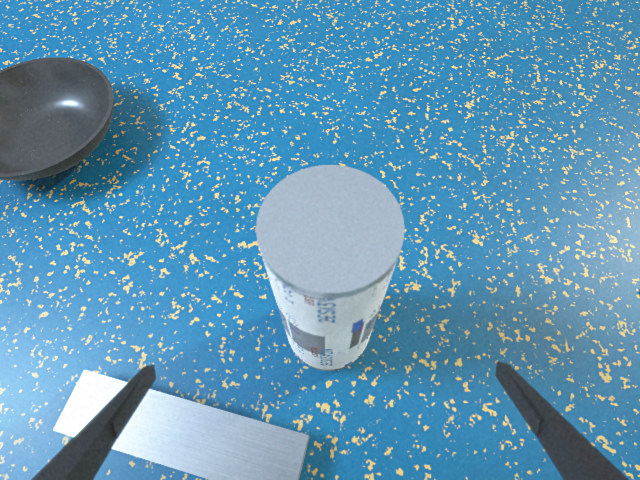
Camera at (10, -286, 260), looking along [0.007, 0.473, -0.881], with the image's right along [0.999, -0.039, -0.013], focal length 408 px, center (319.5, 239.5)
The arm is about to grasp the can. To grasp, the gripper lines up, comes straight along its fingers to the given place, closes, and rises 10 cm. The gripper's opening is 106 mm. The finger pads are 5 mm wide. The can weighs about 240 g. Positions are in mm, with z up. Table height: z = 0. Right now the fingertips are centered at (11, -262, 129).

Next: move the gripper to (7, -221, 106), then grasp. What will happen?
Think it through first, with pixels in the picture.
Open fingertips: (183, 278) and (442, 275)
Their height above the table: 106 mm
Way in: clear.
The fingers overlap it by 28 mm from their tips.
Width at the pads: 50 mm
Once gripped, the pads press on it about 20° from head-on.
Weight: about 240 g
Center of mass: (328, 291)
The pads can hold that.
Answer: It's held firmly, and lifts cleanly.
